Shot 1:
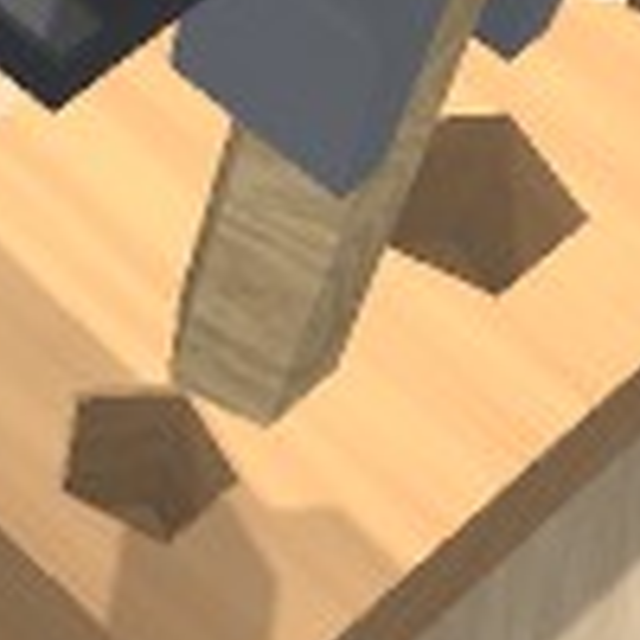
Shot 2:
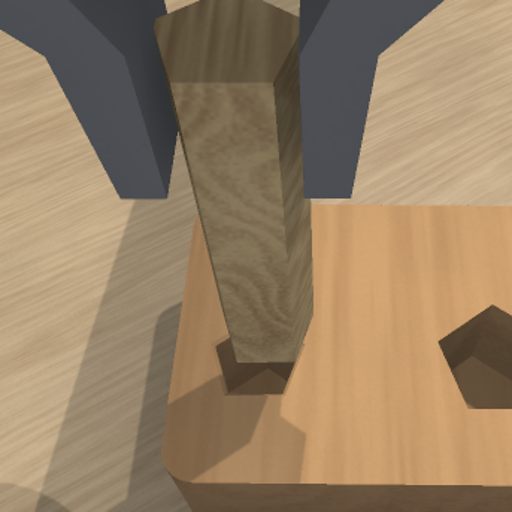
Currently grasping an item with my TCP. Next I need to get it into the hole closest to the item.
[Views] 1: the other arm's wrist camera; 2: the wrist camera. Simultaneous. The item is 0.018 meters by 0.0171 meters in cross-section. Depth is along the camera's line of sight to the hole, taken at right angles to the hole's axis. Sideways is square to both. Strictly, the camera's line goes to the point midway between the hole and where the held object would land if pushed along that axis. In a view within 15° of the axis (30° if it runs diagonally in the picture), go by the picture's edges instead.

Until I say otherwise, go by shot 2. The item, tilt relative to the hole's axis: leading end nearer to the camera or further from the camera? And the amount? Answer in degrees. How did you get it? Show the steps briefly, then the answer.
If it were straight, the item would be seen about 29° from end-on
It's seen about 29° from end-on
Its rear end leans 29 - 29 = 0°
Answer: 0°
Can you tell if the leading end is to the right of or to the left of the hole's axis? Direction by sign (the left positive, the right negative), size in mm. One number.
-3.3
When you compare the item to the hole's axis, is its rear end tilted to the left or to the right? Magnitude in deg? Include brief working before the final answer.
Leading end at [268, 326]
50 mm back along its center line: [242, 149]
If it were straight, that would be at [242, 149]
The difference has a component of 0.0 px to the left
At about 7.39 px/mm, that's 0.0 / 7.39 = 0.0 mm
Its rear end leans asin(0.0 / 50) = 0° that way
Answer: 0°
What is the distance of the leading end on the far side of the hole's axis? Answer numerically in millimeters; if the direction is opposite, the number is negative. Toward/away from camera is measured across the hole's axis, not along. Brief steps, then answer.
Shot 2: leading end at [268, 326], hole at [257, 357]
Shot 1: leading end at [246, 352], hole at [147, 456]
Let g be the gap along the axis, d the offset away from shot 2's camera, and s the offset to the right in shot 2
s ≈ 3.3 mm
In shot 2 it looks 5.5 mm out along the axis: 0.45 g + 0.89 d - 0.02 s = 5.5
In shot 1 it looks 6.6 mm across the axis (right is positive): -0.96 d + 0.29 s = 6.6
Solving: g = 24.0 mm, d = -5.9 mm
Answer: -5.9
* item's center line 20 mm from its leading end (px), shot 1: [283, 245]
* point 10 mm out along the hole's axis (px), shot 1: [160, 411]
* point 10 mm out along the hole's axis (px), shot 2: [253, 337]
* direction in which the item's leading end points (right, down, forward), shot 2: [0.00, 0.55, 0.83]
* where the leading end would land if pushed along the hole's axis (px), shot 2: [275, 378]
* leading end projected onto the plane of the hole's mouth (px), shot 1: [207, 464]
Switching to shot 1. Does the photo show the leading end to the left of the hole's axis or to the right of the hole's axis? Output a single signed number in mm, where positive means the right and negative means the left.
6.6
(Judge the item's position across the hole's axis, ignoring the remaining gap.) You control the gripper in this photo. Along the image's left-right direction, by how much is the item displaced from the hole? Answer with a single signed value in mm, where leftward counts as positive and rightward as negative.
-6.6 mm
